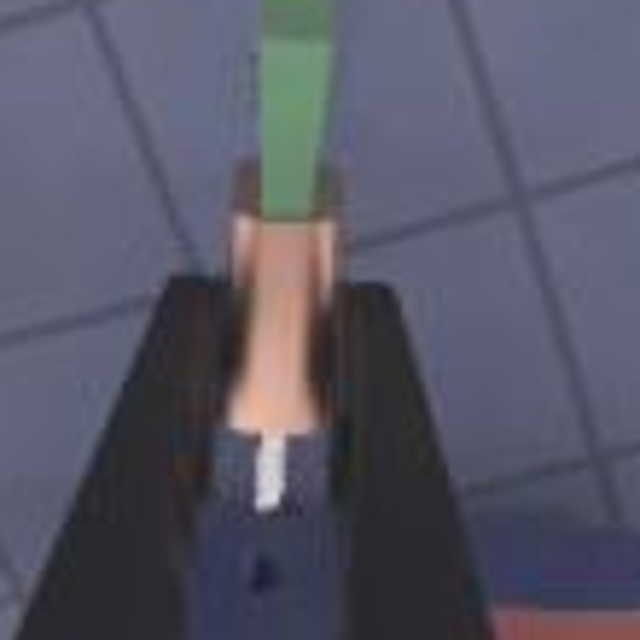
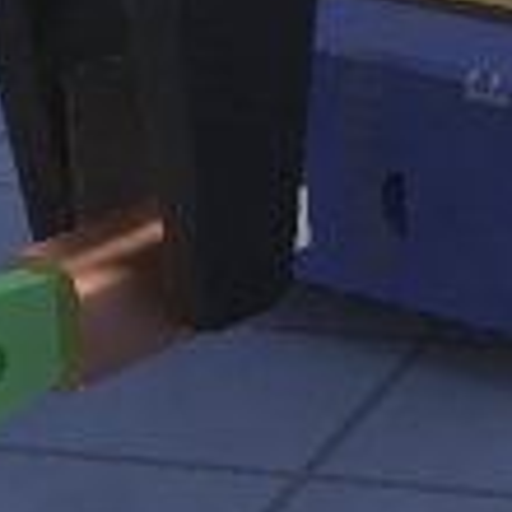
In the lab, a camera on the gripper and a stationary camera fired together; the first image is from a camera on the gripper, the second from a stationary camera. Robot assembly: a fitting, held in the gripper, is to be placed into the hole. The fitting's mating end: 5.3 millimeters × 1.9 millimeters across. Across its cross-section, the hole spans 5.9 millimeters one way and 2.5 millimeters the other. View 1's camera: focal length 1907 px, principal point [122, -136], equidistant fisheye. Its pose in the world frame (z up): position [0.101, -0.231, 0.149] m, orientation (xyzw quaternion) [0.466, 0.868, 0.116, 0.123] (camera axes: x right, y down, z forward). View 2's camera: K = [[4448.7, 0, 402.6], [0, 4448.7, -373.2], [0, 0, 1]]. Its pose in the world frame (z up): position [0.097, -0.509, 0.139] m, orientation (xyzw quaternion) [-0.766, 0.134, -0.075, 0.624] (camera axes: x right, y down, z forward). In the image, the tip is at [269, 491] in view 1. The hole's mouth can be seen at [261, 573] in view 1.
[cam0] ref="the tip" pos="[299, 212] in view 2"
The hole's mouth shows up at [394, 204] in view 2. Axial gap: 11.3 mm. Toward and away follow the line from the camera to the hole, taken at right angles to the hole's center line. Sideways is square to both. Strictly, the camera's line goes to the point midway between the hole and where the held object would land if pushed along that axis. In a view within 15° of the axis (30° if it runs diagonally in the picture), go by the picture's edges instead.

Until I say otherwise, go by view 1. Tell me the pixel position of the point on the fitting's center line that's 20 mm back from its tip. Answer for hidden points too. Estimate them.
[281, 291]
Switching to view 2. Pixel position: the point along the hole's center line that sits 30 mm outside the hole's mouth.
[142, 315]
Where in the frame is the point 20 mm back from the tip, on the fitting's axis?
[126, 287]
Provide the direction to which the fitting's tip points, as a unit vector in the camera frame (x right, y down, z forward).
[0.65, -0.19, 0.73]
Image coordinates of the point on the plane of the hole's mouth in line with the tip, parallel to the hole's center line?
[390, 172]
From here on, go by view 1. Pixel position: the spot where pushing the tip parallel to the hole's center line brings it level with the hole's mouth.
[262, 593]
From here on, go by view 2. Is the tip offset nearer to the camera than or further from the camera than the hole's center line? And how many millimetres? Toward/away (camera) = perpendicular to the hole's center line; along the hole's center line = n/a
1.1 mm nearer
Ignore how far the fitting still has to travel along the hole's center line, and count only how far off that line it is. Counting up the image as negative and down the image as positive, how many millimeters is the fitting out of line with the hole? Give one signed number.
-2.5 mm
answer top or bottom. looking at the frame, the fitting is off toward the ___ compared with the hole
top
